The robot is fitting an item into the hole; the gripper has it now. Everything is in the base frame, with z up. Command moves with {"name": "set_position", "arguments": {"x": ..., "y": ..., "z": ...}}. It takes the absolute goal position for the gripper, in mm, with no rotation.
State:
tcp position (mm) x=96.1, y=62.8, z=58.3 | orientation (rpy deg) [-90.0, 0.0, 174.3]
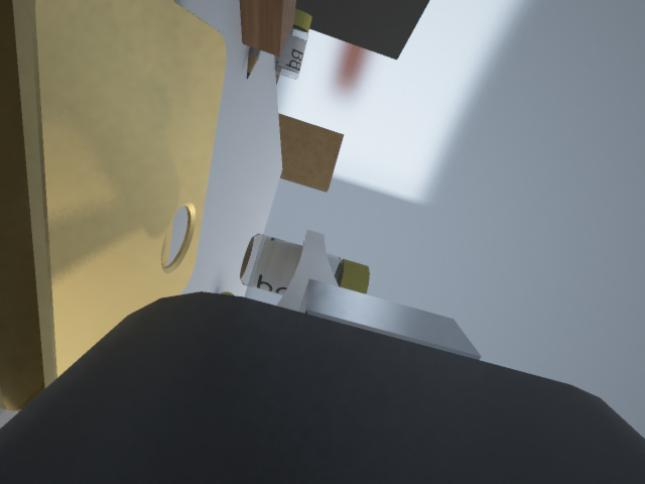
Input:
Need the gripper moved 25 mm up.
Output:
{"name": "set_position", "arguments": {"x": 96.1, "y": 62.8, "z": 83.3}}
